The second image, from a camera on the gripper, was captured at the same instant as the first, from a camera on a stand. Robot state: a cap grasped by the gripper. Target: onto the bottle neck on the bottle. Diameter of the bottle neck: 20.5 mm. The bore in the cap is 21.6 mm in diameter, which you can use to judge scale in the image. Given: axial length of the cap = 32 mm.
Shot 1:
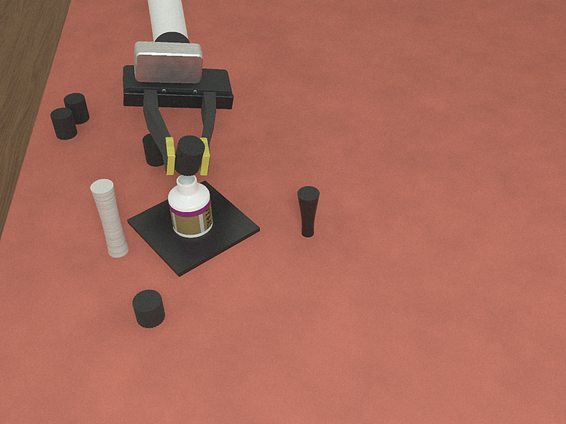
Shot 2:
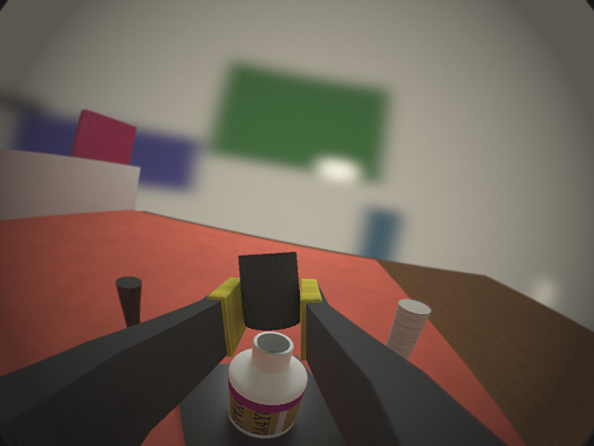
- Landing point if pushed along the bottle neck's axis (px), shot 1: [187, 177]

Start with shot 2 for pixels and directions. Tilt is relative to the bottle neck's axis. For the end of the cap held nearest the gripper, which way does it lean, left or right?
left

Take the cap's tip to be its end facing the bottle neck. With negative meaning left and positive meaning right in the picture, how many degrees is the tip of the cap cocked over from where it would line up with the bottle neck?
14°
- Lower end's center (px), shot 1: [186, 165]
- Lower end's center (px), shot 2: [273, 321]

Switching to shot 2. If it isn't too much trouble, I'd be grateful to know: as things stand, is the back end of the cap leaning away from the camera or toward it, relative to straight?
Away
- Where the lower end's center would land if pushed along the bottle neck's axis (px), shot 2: [269, 346]
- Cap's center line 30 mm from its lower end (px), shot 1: [191, 146]
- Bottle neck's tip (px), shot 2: [273, 342]
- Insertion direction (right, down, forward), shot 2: [-0.17, 0.98, 0.10]
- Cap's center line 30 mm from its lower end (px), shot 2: [267, 257]
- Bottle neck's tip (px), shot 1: [186, 179]
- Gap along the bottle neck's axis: 14.9 mm

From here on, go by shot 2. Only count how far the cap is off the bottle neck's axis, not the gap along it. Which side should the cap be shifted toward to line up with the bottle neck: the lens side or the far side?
the far side

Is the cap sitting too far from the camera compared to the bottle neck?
No
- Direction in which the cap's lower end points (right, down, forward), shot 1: [-0.28, 0.57, 0.77]

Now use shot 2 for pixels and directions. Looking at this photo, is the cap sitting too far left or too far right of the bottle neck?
It's sitting too far left.

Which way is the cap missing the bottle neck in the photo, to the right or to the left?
It's missing it to the left.
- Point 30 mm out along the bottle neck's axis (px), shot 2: [282, 290]
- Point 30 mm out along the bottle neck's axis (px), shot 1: [183, 156]

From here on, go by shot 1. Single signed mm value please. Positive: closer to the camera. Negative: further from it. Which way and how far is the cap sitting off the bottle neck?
-3.7

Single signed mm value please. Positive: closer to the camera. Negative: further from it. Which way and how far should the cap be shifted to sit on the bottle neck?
3.7
